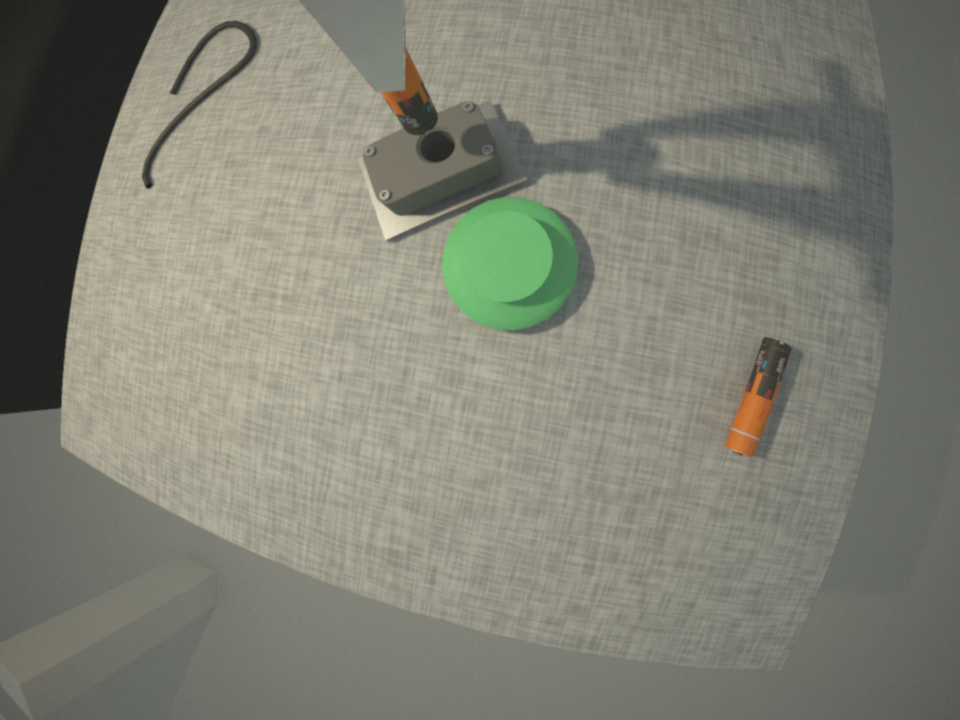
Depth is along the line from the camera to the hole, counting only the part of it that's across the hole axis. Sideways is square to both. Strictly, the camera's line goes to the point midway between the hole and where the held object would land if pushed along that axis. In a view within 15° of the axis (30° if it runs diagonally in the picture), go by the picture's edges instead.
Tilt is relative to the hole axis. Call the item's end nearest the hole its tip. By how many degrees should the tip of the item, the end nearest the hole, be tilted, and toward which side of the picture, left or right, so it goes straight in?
2° to the right
